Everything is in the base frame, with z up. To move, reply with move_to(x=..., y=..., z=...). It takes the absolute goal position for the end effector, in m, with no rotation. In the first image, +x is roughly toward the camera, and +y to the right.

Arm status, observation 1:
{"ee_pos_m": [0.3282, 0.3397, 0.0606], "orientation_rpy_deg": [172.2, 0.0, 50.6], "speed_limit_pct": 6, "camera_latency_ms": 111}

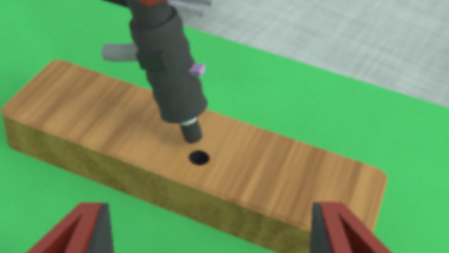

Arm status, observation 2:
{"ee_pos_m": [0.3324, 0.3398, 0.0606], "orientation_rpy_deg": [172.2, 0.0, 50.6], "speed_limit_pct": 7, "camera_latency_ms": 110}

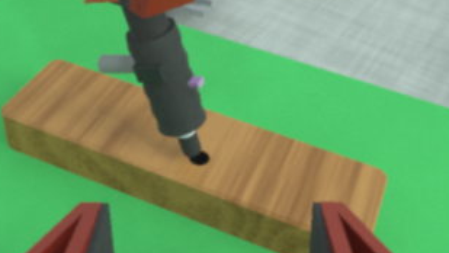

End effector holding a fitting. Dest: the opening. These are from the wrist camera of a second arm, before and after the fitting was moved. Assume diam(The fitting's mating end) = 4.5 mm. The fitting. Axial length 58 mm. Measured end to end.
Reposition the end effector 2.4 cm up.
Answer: move_to(x=0.3324, y=0.3398, z=0.0846)
